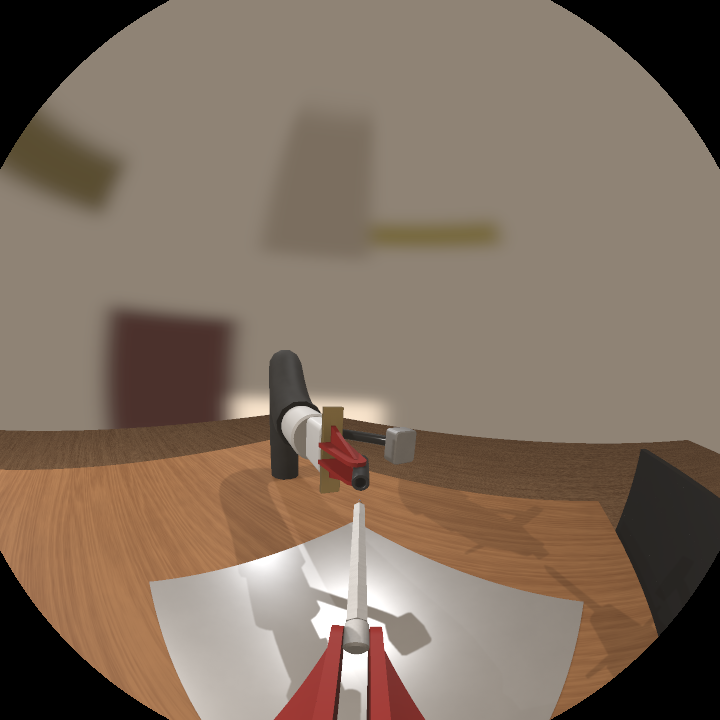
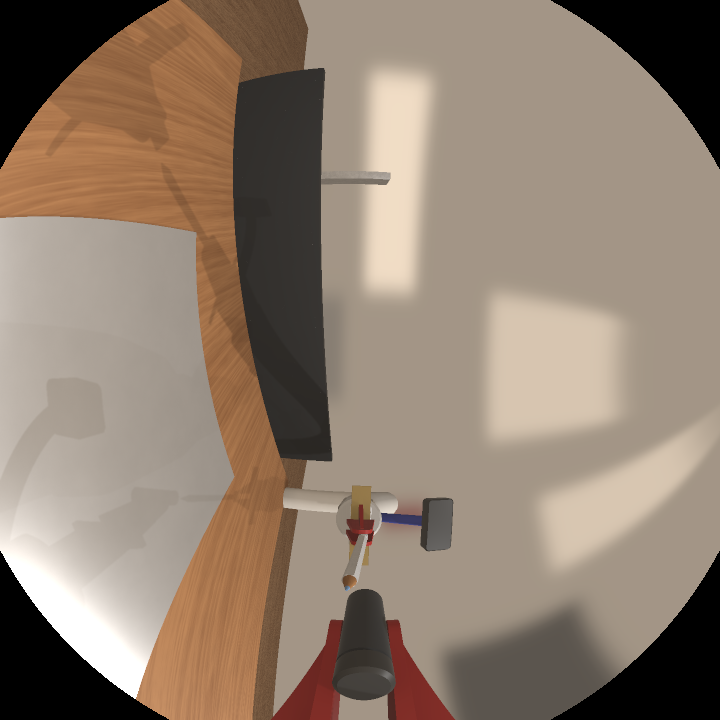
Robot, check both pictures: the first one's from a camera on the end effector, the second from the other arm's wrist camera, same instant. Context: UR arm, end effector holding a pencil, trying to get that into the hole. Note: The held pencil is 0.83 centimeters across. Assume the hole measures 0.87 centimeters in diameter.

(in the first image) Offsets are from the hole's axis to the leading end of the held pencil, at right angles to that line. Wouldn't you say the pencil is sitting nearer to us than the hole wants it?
No
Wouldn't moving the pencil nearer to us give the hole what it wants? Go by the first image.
Yes
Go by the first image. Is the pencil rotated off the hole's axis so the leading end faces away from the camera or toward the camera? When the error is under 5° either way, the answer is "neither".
neither
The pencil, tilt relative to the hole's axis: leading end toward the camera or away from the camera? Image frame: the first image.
away
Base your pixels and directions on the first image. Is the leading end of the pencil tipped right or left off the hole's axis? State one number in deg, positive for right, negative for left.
0
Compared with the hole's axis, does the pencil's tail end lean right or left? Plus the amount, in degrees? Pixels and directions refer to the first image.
0°
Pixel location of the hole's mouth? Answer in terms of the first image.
(360, 483)
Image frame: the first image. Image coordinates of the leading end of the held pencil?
(359, 499)
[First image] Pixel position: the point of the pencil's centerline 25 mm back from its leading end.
(359, 515)
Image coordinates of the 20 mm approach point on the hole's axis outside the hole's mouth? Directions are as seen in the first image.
(360, 494)
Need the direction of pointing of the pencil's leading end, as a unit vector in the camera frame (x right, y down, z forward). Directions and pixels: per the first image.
[0.01, 0.11, 0.99]
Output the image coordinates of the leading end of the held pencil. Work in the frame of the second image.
(346, 590)
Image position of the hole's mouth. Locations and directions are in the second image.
(364, 602)
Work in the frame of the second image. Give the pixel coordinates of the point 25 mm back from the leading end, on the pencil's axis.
(352, 573)
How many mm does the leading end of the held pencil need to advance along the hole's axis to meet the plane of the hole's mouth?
13.3 mm
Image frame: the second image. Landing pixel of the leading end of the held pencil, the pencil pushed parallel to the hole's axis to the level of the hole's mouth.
(344, 602)
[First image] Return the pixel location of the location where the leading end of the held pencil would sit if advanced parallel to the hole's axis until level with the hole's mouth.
(359, 492)
